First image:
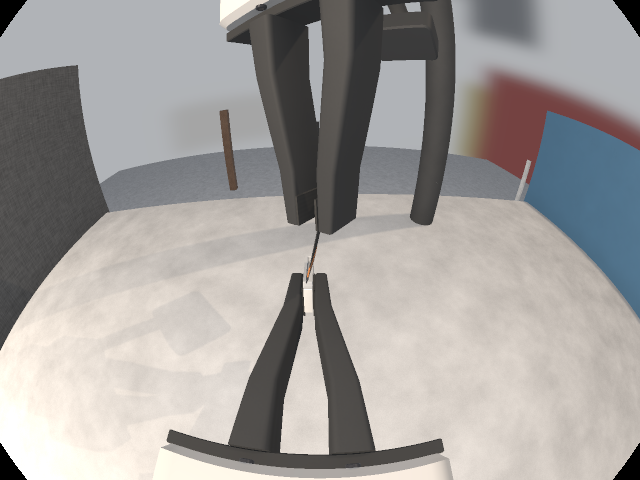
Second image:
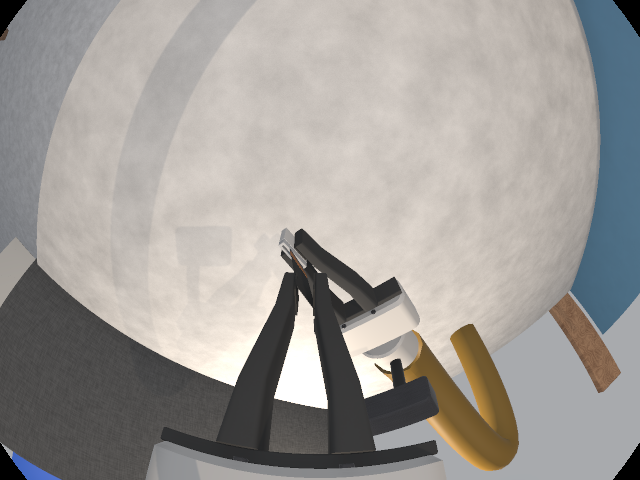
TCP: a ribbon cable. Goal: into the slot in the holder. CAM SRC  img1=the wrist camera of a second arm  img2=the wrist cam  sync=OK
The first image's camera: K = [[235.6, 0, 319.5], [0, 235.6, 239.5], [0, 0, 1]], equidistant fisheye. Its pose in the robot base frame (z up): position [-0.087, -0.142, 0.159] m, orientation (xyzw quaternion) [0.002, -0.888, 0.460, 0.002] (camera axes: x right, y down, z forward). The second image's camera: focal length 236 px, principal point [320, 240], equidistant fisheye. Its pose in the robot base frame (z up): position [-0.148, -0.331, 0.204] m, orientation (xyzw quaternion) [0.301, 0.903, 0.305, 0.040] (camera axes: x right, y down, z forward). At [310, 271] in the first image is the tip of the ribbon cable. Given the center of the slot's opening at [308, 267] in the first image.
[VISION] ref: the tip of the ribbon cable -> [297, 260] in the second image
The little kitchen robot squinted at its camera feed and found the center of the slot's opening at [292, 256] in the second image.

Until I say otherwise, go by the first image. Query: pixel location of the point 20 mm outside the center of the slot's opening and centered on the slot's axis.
[307, 236]

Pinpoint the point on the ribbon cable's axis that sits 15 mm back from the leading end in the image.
[315, 248]

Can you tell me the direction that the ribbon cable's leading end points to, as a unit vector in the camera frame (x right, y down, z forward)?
[-0.19, 0.87, 0.46]

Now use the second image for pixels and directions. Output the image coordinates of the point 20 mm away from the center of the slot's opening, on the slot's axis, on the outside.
[290, 273]

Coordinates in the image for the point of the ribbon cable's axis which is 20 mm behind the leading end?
[301, 274]

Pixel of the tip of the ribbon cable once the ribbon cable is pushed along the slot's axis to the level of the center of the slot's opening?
[298, 260]

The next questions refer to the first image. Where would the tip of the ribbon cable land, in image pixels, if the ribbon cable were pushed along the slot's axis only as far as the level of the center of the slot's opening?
[310, 272]

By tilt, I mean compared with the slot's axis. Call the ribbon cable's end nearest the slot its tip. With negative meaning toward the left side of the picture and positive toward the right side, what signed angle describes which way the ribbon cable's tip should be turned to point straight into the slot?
+11.2°

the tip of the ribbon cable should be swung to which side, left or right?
right

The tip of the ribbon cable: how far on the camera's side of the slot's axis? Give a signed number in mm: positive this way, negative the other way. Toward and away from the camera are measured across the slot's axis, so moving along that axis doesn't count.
5

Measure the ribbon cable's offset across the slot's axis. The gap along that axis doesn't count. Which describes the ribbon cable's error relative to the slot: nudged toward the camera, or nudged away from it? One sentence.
It's nudged toward the camera.

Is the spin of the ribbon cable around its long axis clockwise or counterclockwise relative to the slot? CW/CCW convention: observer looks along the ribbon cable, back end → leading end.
Clockwise

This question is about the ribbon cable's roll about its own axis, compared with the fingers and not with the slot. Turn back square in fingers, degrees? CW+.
+29.0°

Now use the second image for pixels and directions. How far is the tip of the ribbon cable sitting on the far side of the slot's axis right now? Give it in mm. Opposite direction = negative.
3

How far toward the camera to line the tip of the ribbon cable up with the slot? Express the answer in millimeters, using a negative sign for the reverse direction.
3
